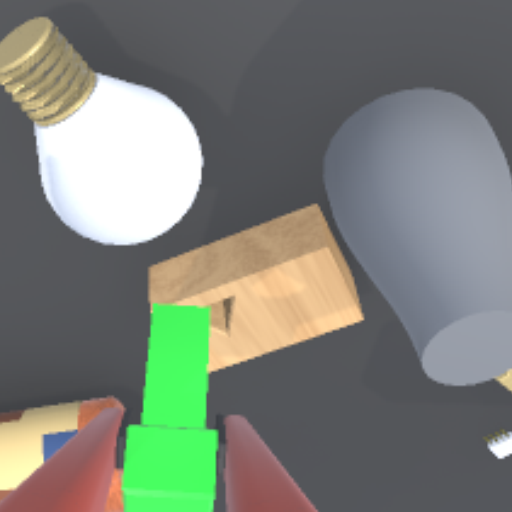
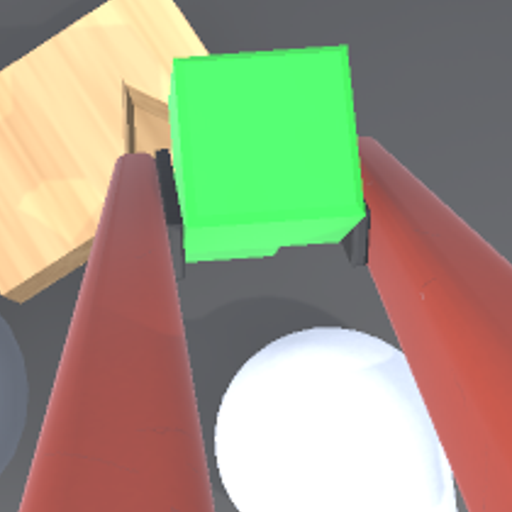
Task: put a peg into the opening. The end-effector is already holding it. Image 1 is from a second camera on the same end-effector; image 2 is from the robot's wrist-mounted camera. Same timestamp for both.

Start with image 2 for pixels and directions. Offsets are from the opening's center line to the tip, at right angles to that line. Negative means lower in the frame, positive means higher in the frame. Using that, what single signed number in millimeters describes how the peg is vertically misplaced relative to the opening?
-21.3 mm
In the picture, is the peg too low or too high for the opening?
It's too low in the picture.
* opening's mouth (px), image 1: [213, 316]
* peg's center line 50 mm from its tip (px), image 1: [168, 504]
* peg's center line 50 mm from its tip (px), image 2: [266, 139]
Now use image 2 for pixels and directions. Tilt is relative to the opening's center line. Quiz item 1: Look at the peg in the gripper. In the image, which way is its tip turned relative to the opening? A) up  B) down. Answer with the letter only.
B
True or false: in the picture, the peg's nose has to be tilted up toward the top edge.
True
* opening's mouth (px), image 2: [153, 125]
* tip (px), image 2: [225, 233]
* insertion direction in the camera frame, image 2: [0.11, 0.09, 0.99]
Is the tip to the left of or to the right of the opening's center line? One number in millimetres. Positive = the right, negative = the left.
12.2
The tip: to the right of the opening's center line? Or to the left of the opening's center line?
right
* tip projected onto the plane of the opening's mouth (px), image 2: [226, 249]
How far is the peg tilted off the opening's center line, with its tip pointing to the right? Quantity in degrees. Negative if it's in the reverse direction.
-6
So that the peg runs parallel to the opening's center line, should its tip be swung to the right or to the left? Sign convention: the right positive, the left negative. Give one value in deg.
6
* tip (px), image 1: [181, 315]
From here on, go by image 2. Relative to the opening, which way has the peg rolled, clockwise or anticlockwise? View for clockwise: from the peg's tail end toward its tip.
clockwise
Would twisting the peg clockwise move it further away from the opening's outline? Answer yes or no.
Yes
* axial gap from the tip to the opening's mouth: 18.7 mm
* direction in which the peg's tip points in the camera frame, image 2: [0.01, 0.15, 0.99]
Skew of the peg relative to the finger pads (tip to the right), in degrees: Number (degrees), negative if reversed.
0
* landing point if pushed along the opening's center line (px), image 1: [177, 260]
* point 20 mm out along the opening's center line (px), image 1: [219, 374]
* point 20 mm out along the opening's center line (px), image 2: [143, 94]
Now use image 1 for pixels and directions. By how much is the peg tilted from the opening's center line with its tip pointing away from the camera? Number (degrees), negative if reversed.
-2
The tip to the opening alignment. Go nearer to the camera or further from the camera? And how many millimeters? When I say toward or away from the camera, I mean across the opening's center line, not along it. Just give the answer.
further, 23.1 mm
